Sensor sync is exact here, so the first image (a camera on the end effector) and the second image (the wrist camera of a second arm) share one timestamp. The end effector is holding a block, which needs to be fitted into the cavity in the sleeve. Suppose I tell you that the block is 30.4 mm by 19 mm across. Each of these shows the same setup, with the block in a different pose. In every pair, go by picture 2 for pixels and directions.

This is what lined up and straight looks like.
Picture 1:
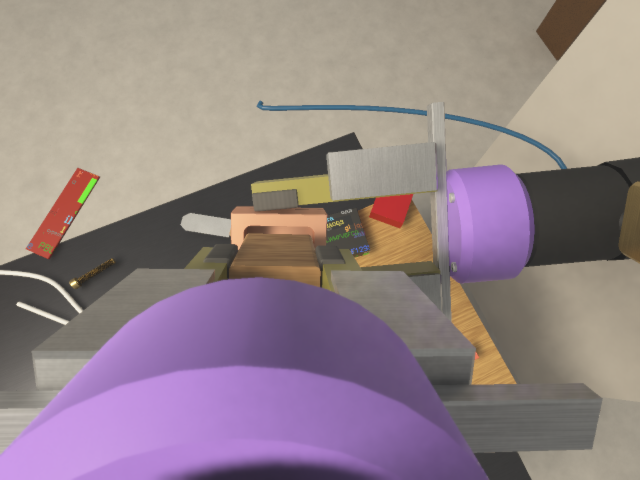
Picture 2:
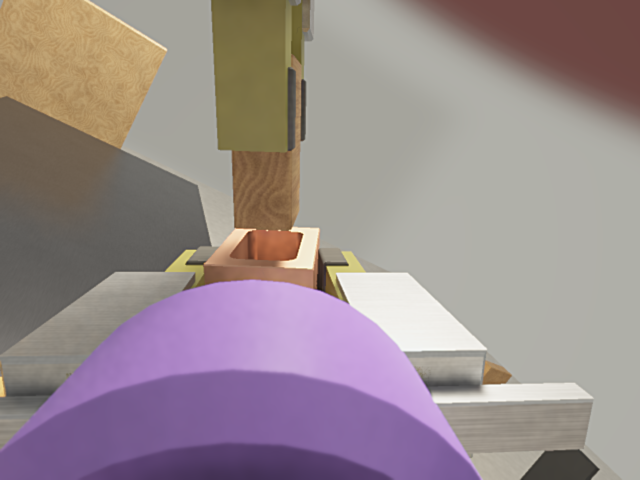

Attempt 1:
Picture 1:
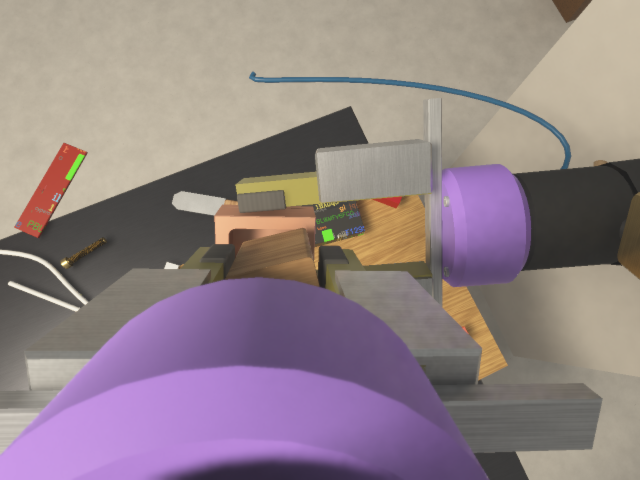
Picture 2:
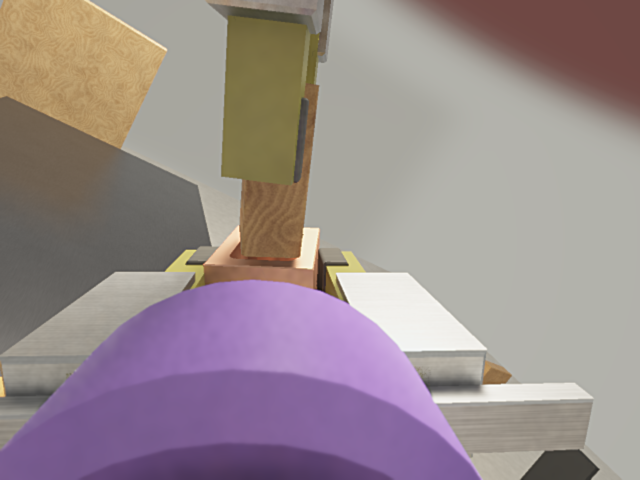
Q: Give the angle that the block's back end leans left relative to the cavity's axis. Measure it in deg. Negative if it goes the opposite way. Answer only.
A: -5
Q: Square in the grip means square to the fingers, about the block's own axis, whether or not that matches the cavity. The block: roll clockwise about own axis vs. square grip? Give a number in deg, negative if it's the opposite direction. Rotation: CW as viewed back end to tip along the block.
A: -15
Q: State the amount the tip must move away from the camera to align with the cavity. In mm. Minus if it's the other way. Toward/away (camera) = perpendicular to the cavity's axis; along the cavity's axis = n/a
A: 6.0

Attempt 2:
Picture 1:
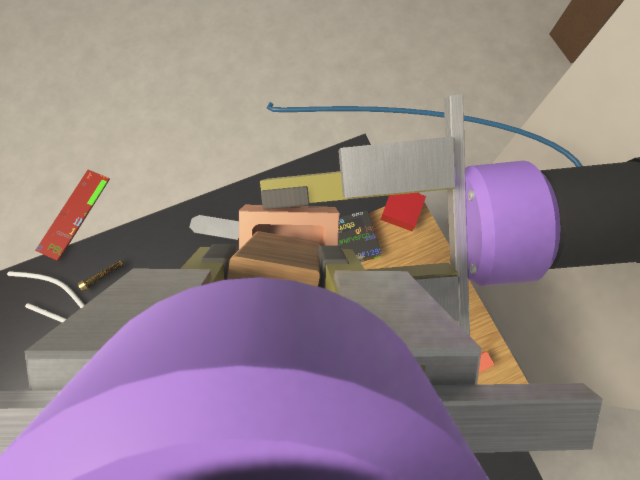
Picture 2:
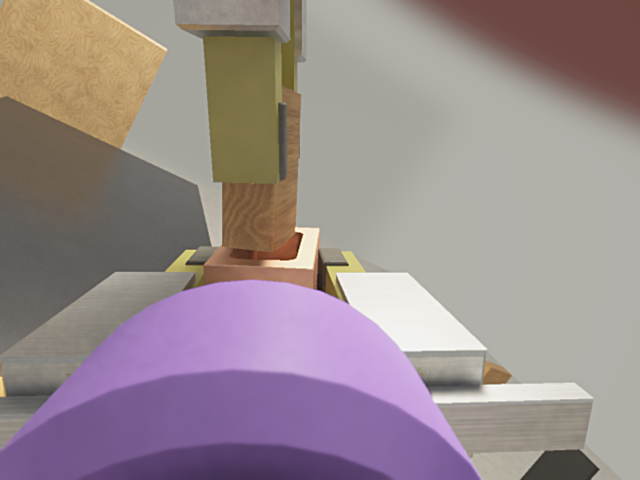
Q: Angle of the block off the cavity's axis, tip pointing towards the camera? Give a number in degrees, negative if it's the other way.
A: 3
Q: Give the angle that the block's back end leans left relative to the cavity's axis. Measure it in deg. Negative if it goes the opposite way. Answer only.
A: -2
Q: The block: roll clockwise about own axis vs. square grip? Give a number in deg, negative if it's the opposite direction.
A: 8
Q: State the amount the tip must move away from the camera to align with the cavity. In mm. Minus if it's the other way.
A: -2.3

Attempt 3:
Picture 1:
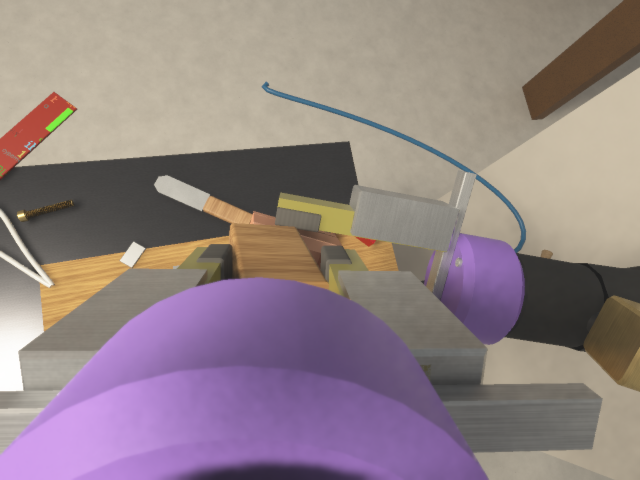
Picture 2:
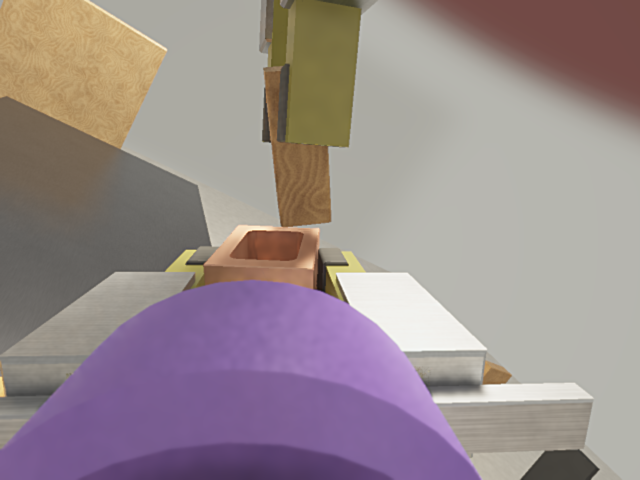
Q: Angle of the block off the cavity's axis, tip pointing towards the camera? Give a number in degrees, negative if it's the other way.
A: -8
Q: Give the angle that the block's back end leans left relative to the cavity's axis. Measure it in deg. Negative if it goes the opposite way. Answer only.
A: 5
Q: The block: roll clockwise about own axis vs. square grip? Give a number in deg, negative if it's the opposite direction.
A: 7
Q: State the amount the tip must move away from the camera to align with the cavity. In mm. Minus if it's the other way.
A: -15.3

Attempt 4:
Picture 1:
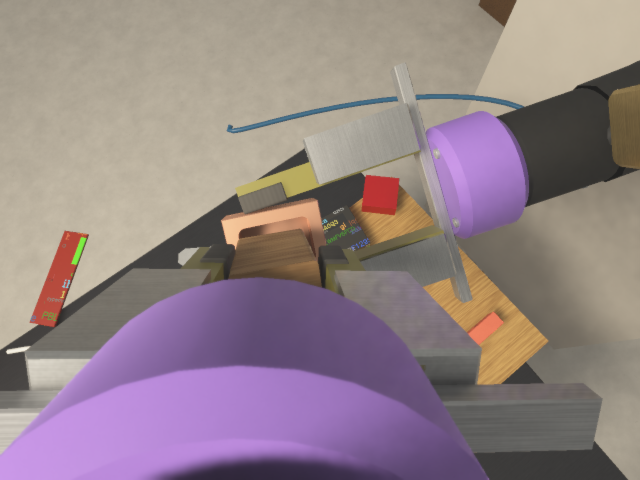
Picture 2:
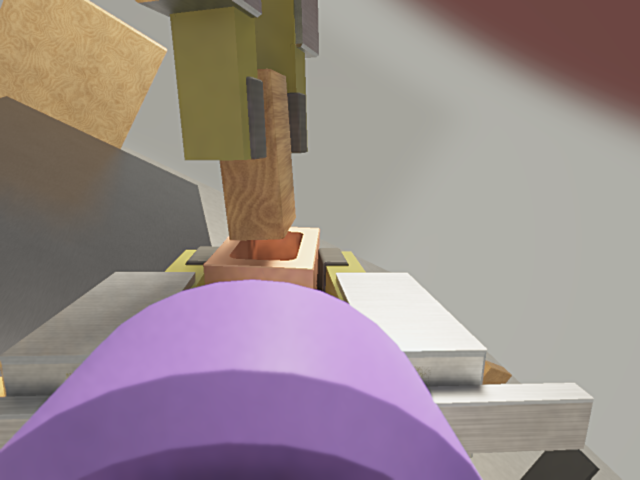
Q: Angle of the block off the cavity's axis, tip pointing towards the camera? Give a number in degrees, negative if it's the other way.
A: 1
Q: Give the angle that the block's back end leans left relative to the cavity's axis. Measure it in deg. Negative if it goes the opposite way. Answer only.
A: 5
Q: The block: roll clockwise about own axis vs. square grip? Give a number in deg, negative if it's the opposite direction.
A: -10
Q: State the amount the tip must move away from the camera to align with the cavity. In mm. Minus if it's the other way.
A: -2.9

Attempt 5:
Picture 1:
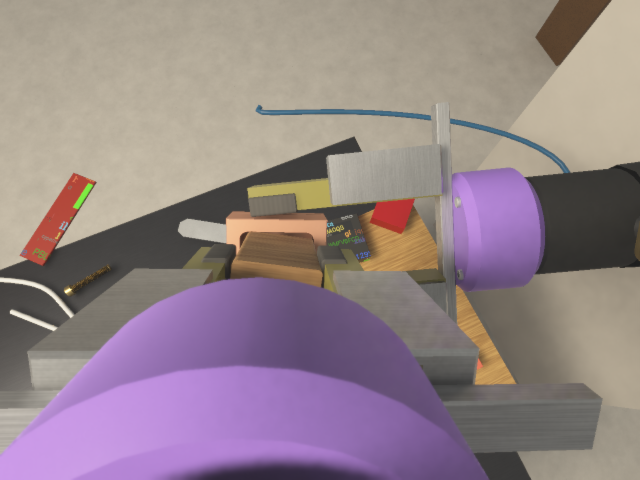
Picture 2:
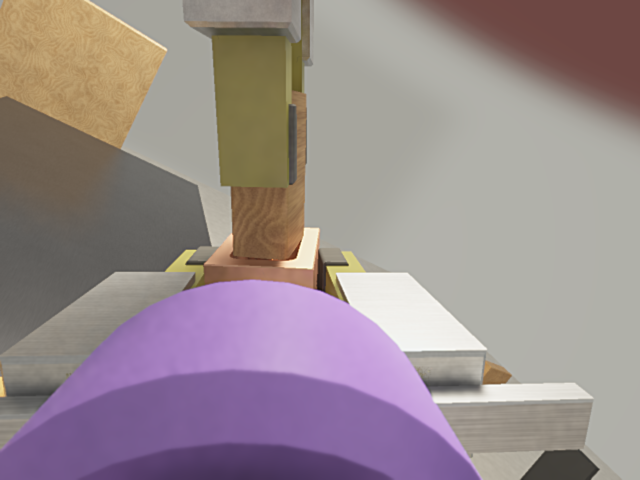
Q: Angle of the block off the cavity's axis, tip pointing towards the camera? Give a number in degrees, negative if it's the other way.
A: 0
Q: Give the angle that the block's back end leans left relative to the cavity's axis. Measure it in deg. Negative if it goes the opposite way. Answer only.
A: 0
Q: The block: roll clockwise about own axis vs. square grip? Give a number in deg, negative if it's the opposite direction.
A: 7
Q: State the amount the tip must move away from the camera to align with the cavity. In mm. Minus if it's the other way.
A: 0.9
